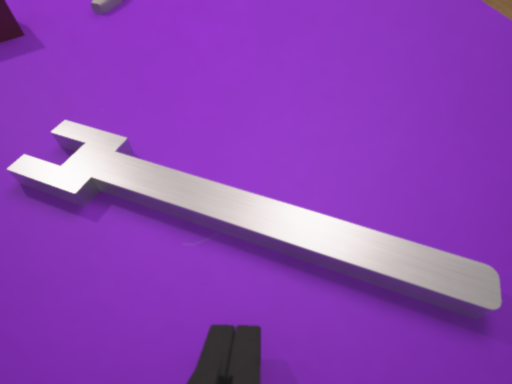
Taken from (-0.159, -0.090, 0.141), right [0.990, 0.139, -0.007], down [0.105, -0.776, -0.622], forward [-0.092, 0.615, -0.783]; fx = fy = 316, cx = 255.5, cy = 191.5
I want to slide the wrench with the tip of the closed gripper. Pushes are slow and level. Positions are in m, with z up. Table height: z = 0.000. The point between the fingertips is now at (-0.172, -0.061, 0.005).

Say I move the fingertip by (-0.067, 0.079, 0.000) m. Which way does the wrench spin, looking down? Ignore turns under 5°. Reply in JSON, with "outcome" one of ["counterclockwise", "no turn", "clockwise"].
{"outcome": "clockwise"}

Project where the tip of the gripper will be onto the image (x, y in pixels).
(144, 178)

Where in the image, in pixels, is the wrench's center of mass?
(208, 203)

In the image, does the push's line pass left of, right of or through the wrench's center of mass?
Left of it
